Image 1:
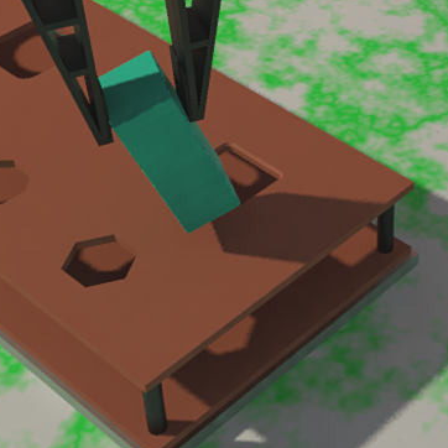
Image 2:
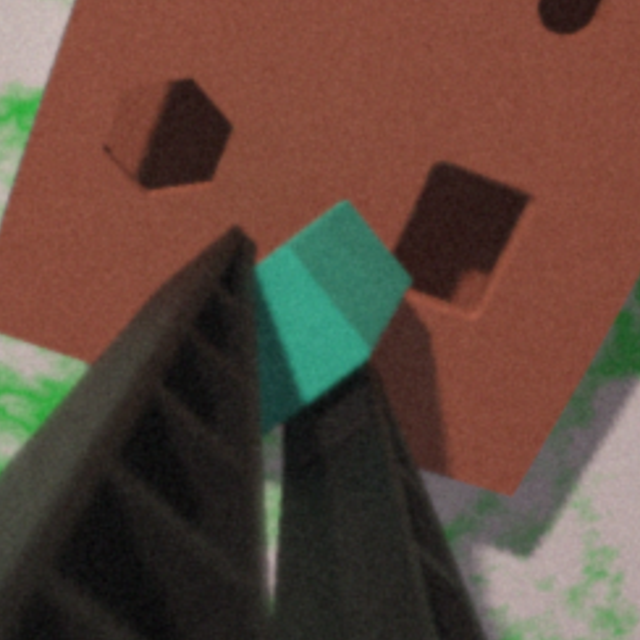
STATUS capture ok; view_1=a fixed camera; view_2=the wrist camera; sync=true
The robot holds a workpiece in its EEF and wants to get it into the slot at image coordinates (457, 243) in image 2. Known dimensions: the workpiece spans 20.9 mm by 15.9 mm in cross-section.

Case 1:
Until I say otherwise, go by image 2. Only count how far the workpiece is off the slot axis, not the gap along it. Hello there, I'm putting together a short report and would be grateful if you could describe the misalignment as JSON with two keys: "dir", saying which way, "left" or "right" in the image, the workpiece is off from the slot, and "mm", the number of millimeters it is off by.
{"dir": "left", "mm": 21}

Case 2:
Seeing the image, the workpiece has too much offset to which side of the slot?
The left

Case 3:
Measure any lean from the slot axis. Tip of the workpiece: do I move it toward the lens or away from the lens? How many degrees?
Toward the lens, 18.7°

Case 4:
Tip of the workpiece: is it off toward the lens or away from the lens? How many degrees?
Away from the lens, 18.7°

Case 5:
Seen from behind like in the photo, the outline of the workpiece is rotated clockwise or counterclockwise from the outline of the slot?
clockwise

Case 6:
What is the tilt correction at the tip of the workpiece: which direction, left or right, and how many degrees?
Left, 9.6°

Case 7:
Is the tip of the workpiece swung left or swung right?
It's swung right.
